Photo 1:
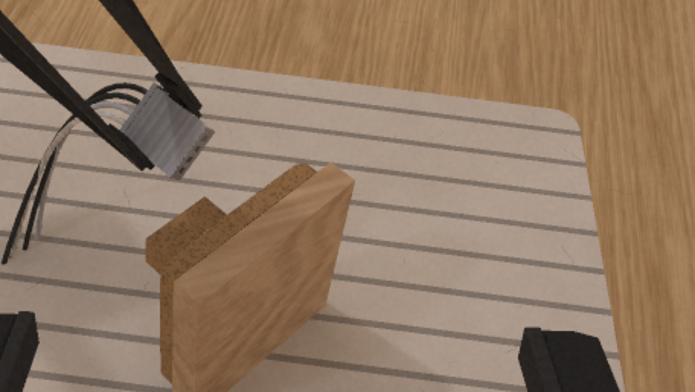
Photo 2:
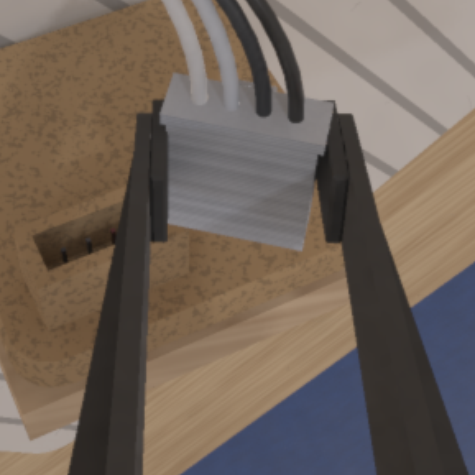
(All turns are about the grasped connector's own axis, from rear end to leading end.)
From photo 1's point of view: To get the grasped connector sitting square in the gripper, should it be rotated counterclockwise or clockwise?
clockwise
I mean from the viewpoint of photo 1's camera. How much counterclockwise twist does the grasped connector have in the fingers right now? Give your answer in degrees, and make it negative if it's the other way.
14
